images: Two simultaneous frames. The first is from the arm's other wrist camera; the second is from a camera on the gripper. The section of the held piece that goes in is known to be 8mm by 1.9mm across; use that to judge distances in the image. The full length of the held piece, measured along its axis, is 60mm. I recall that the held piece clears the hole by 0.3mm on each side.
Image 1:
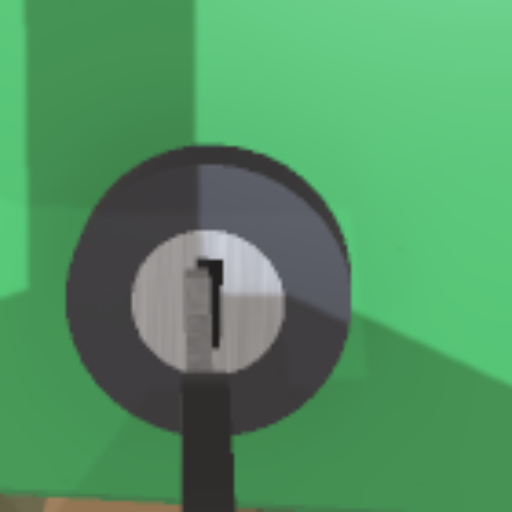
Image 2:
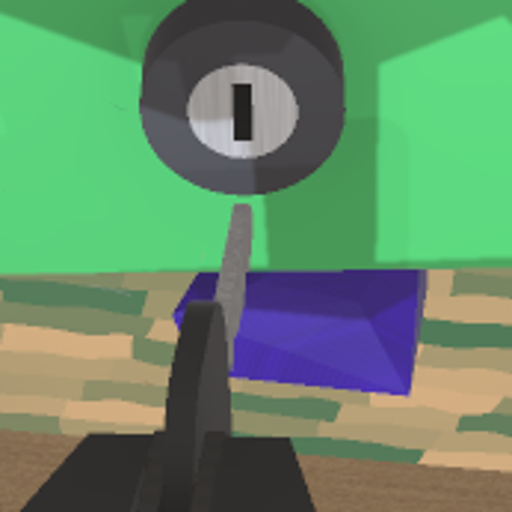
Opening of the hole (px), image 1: [207, 303]
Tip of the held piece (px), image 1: [196, 282]
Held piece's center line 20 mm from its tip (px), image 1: [199, 402]
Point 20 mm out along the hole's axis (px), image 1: [193, 380]
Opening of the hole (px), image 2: [242, 112]
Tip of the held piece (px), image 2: [245, 219]
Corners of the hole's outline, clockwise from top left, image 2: [231, 83], [251, 83], [253, 140], [234, 140]
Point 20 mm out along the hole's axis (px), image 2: [240, 213]
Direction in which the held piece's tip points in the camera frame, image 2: [0.07, -0.64, 0.77]
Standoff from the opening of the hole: 13.4 mm
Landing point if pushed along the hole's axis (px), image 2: [246, 153]
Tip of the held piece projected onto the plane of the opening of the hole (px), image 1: [206, 237]
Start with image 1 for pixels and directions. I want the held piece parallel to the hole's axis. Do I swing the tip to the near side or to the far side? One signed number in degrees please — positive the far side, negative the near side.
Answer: 8
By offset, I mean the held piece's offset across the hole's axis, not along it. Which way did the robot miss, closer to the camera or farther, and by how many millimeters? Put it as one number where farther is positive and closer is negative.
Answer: -6.2 mm
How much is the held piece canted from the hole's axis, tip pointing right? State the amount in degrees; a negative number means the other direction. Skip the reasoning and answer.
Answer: -6
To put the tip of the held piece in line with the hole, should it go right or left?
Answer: Right
